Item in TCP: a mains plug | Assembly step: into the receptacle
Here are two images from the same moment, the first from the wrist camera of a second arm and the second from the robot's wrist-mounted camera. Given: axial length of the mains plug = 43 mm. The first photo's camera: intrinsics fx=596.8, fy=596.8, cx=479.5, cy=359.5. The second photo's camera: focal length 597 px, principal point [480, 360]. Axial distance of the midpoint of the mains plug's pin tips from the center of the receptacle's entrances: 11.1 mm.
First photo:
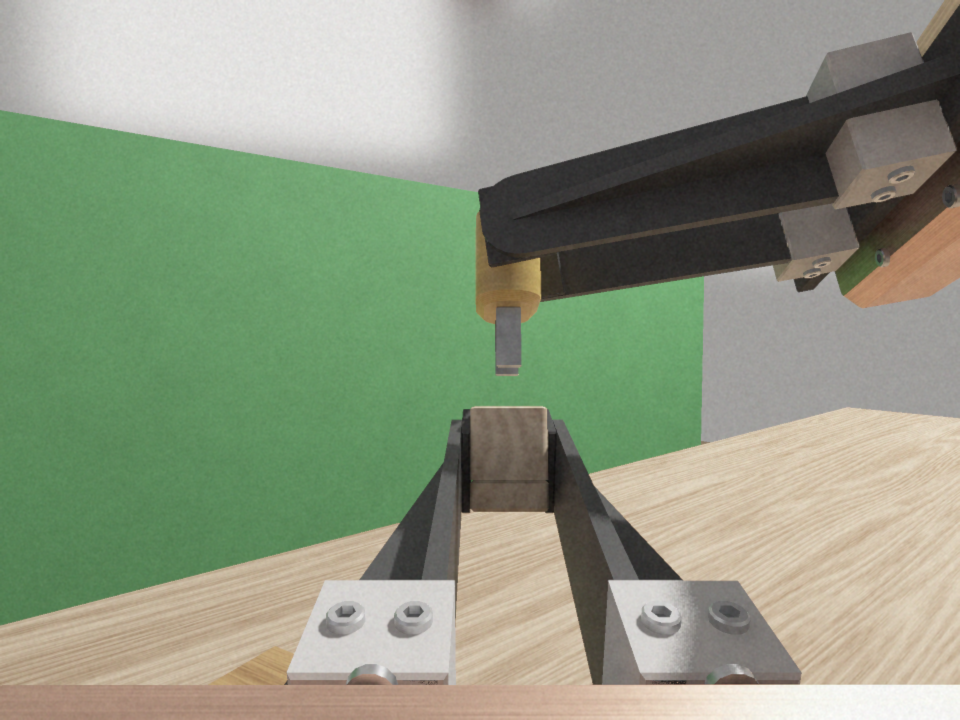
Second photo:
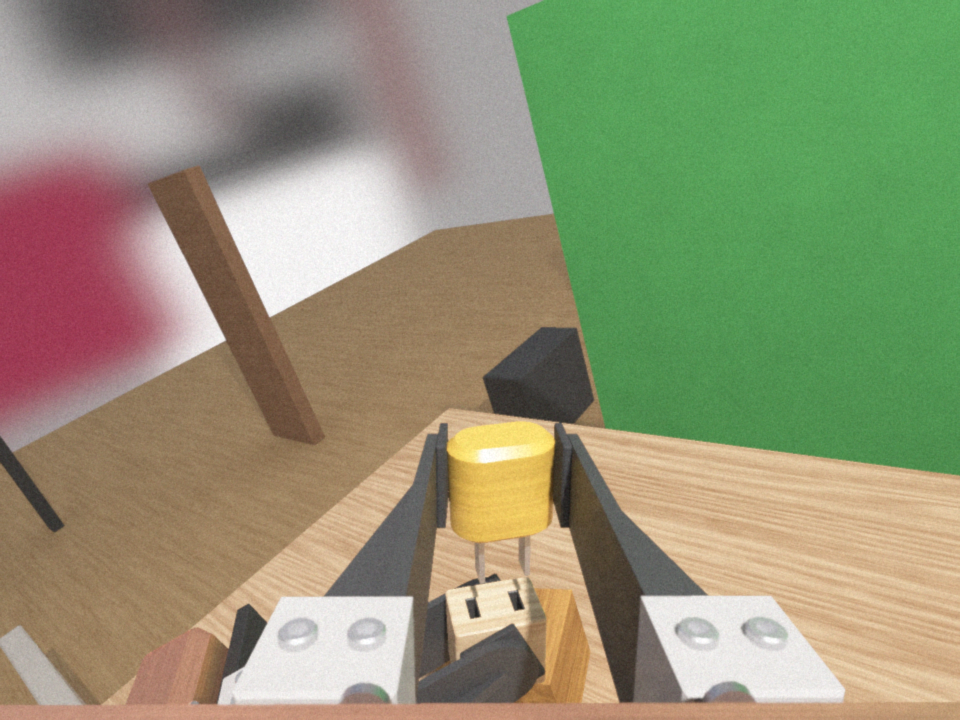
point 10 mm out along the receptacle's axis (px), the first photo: [506, 374]
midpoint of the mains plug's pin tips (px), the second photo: [502, 572]
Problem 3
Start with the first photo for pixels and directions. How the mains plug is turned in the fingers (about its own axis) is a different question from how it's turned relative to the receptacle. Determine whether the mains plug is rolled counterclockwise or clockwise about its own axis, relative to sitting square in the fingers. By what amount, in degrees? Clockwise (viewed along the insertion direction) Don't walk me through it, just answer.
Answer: counterclockwise, 11.7 degrees
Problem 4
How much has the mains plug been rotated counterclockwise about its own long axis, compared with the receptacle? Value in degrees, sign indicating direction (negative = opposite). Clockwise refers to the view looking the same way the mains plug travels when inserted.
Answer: 0.0
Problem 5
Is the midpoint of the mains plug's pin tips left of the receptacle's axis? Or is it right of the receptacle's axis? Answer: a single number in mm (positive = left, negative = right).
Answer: -0.5
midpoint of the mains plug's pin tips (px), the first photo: [507, 371]
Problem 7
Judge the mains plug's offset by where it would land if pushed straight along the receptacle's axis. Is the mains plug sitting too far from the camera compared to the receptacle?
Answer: Yes
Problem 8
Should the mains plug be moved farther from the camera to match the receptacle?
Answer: No
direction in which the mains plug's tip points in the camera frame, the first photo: [0.00, 0.98, -0.20]
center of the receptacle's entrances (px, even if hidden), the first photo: [506, 412]
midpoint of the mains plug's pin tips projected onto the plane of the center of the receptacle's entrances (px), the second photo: [502, 604]
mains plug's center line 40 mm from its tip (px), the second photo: [500, 446]
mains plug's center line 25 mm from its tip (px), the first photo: [507, 281]
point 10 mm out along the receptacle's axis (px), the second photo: [494, 575]
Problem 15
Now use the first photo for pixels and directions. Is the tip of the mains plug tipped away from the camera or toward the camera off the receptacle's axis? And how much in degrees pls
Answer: away, 0.1 degrees
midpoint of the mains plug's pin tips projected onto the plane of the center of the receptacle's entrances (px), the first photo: [508, 413]
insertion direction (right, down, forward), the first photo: [0.00, 0.98, -0.20]
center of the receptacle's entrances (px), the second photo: [494, 604]
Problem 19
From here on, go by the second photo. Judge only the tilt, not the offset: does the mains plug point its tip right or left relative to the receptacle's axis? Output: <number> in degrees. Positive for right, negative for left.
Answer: 0.1
